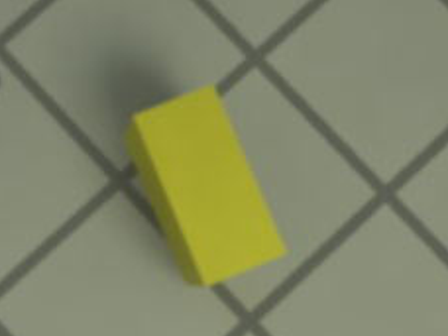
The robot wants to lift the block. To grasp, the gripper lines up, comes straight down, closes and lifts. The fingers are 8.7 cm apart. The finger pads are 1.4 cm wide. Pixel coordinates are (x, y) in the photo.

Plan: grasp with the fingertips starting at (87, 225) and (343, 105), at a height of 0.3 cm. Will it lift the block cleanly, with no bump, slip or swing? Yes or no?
Yes
